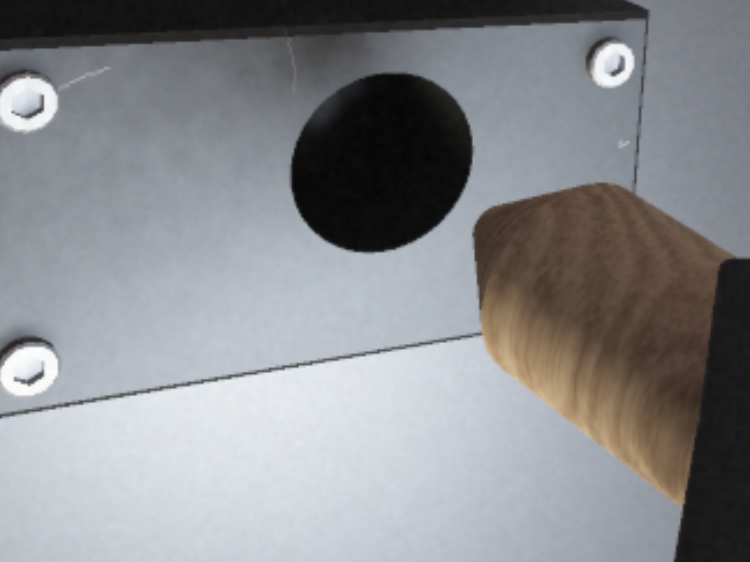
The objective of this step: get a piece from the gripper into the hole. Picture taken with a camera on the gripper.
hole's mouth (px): x=384, y=163
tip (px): x=492, y=227
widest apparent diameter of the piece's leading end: 49 px
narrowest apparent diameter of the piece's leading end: 32 px
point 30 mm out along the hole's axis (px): x=509, y=260
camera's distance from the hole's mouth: 17.8 cm
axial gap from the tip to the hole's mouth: 23.0 mm
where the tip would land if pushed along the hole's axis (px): x=399, y=156
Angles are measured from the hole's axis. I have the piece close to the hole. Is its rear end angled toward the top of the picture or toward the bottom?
Bottom
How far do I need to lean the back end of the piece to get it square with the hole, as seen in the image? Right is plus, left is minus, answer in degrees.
-11°
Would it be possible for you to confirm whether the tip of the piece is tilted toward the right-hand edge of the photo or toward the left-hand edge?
It is tilted toward the left-hand edge.
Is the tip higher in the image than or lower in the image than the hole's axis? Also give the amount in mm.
0.4 mm higher
